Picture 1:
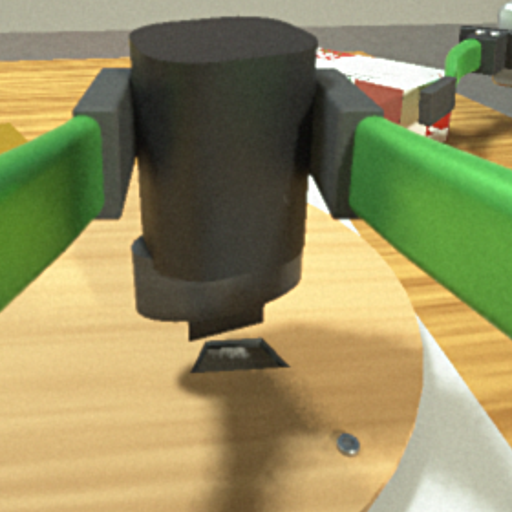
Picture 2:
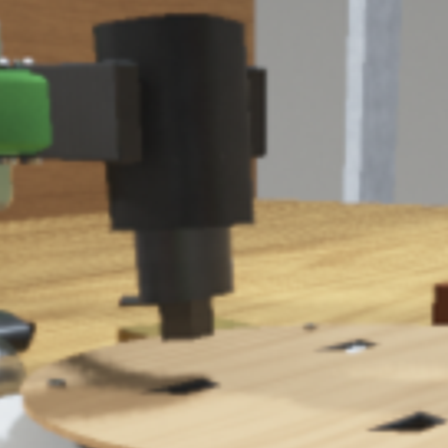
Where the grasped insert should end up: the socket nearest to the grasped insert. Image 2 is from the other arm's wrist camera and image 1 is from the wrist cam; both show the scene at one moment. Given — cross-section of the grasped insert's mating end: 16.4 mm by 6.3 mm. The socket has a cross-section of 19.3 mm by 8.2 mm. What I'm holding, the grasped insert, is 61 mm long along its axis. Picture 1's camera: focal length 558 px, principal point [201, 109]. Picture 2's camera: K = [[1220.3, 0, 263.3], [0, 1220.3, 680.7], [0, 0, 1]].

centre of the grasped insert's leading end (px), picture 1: [221, 322]
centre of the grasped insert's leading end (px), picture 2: [191, 338]
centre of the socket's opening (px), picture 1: [237, 354]
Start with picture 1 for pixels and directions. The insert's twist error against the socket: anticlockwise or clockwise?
The twist error is anticlockwise.
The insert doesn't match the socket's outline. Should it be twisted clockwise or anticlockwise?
clockwise
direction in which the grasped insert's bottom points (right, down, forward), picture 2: [0.05, 0.94, 0.35]
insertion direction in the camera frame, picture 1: [-0.01, 0.96, 0.29]
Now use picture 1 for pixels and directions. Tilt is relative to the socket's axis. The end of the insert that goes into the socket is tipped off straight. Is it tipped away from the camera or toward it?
away
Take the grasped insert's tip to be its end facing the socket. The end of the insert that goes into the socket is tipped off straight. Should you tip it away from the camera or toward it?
toward
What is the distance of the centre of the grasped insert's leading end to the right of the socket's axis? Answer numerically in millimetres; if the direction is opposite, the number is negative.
-3
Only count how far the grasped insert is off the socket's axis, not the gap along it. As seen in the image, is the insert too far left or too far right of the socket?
Too far left
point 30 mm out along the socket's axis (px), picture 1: [240, 231]
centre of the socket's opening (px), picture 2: [188, 387]
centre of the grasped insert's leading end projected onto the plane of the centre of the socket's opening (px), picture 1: [220, 362]
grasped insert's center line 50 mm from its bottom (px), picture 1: [221, 98]
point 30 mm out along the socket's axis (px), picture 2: [184, 243]
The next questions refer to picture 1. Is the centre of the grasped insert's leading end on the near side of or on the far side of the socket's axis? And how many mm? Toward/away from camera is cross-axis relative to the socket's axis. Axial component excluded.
near side, 3 mm
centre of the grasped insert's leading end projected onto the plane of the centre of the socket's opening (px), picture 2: [192, 383]
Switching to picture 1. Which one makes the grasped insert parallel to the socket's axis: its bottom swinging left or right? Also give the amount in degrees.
left, 1°
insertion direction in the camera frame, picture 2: [0.00, 0.91, 0.42]
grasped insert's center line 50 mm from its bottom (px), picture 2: [174, 87]
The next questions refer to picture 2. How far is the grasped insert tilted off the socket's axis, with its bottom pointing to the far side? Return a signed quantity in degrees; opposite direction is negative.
-5
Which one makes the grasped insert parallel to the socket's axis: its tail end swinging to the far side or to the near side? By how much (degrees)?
near side, 5°
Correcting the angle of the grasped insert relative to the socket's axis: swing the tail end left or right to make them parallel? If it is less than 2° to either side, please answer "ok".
right
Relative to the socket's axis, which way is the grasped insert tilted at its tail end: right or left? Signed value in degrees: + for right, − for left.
-3
